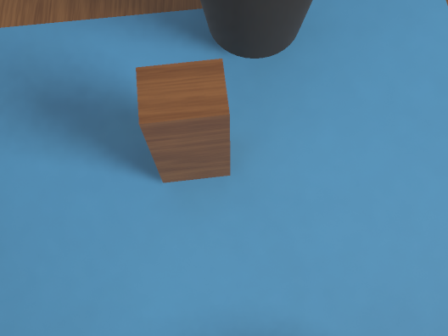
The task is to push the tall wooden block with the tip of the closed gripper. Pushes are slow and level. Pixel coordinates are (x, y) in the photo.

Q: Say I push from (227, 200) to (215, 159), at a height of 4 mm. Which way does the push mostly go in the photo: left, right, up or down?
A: up

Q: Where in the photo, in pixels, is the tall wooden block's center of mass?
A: (189, 128)

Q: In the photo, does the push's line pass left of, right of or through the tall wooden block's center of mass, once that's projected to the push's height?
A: Right of it

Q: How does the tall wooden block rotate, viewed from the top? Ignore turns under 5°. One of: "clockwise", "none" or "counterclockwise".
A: counterclockwise
